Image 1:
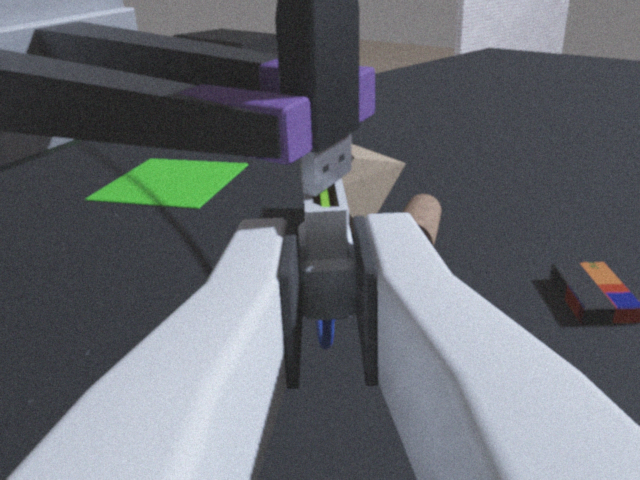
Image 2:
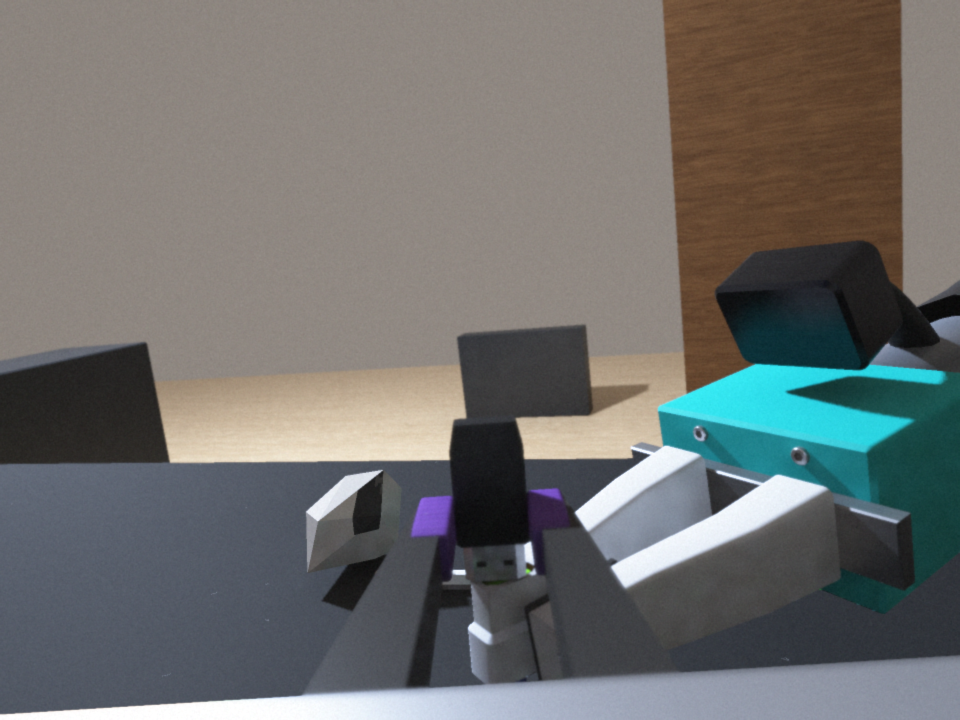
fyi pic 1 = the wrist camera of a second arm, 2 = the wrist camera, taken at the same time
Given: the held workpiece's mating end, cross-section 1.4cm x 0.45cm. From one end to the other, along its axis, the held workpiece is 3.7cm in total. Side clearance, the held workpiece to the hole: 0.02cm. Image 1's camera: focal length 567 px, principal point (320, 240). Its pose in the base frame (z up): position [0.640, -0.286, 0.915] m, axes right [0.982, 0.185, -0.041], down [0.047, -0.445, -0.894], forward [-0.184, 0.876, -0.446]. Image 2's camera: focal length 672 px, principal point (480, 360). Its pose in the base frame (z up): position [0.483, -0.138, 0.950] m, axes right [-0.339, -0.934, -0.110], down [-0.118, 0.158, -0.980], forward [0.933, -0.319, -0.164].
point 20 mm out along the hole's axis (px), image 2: (503, 492)
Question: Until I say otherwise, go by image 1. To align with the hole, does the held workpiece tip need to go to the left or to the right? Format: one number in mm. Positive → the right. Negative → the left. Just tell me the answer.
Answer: -0.2
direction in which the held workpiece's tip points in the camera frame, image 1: [0.03, 0.87, 0.48]
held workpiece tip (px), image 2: (496, 576)
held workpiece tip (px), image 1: (324, 181)
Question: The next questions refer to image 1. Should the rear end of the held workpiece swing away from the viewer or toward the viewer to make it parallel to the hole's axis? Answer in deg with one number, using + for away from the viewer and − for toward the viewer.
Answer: 0
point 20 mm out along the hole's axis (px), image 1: (320, 86)
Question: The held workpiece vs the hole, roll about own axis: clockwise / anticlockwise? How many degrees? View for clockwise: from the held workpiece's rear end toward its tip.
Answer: clockwise, 34°
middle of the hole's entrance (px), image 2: (509, 574)
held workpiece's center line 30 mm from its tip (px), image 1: (319, 19)
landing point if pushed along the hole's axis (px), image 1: (324, 184)
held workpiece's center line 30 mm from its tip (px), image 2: (486, 450)
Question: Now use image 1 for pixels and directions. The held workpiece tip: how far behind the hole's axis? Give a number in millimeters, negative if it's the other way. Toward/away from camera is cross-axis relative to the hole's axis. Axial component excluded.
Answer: 3.5
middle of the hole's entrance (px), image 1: (324, 191)
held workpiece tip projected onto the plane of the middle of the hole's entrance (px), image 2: (496, 578)
